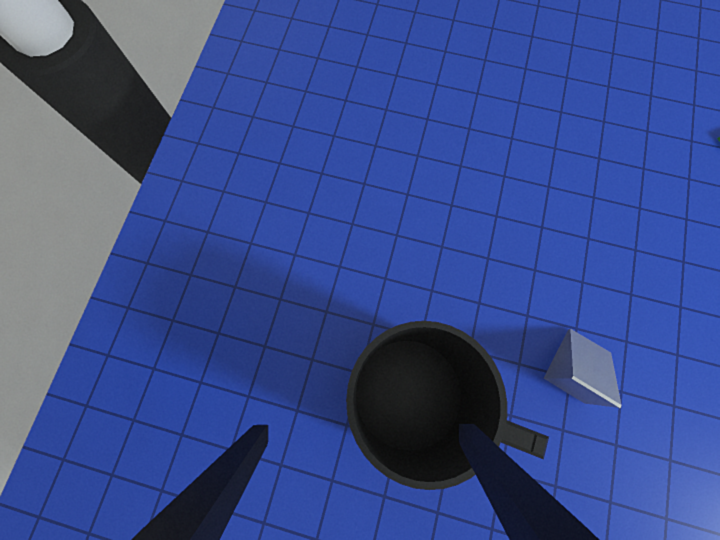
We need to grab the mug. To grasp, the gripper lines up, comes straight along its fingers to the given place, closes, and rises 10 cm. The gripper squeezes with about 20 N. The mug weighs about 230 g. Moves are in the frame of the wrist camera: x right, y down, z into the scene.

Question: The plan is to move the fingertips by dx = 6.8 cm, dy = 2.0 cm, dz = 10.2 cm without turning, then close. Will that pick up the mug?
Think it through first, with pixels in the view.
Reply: Open fingertips: [427, 394] and [532, 393]
Their height above the table: 6.2 cm
Way in: clear.
The fingers overlap it by 2.9 cm from their tips.
Width at the pads: 0.4 cm
Once gripped, the pads press on it about 5° from head-on.
Weight: about 230 g
Center of mass: [423, 399]
The pads can hold that.
Answer: Yes
